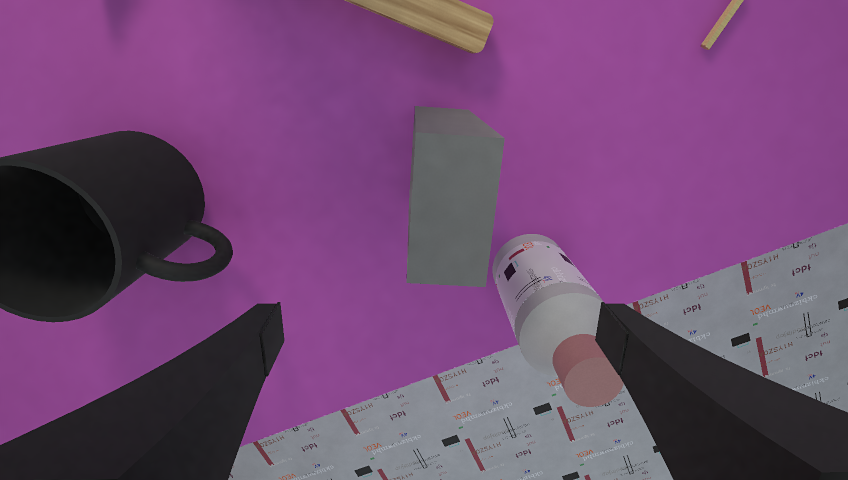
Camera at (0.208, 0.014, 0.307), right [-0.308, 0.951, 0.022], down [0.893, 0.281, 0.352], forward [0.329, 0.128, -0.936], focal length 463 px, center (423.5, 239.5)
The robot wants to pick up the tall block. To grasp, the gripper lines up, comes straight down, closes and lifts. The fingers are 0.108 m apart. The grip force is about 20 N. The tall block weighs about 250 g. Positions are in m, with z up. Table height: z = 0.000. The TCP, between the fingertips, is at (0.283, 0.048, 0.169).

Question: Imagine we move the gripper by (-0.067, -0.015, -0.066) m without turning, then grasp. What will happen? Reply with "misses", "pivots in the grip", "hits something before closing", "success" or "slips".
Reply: misses

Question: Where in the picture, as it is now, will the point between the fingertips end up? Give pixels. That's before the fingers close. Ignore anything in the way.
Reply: (449, 98)

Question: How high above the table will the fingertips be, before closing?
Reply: 0.103 m

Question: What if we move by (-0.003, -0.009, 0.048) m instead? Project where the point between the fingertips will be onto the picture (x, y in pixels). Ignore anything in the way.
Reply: (420, 404)

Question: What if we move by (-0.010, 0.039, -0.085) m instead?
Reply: (509, 239)
